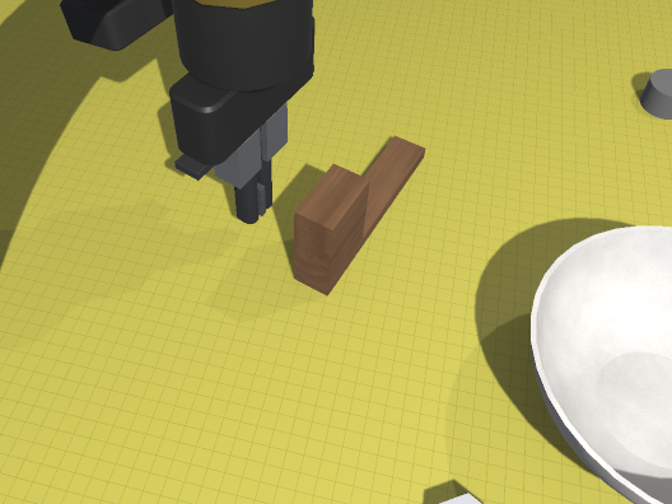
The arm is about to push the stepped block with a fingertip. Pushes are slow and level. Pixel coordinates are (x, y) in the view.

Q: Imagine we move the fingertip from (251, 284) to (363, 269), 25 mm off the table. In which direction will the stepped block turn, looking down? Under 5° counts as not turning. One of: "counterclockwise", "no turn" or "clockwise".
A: counterclockwise
